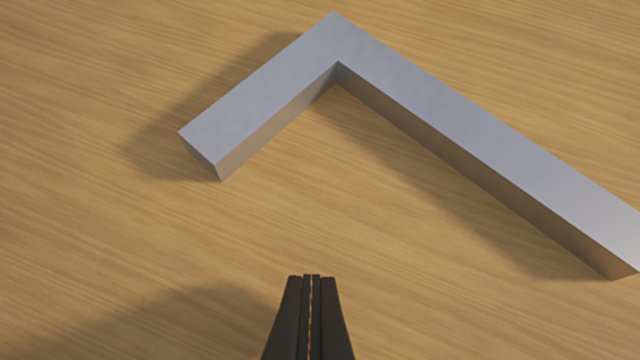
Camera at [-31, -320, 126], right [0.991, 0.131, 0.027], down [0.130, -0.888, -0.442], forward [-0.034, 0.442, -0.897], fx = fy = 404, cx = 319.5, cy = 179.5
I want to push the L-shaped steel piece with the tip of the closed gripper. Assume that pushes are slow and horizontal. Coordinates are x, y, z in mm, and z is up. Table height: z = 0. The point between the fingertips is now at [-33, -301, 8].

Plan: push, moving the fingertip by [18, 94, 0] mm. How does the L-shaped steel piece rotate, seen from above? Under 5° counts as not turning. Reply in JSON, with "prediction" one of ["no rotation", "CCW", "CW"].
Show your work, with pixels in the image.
The push goes from [310, 301] to [390, 59].
In the image, it goes mostly up.
The center of mass is at [396, 123].
The push's line passes left of the center of mass.
Pushing up, left of the center of mass, turns it clockwise.
Answer: {"prediction": "CW"}
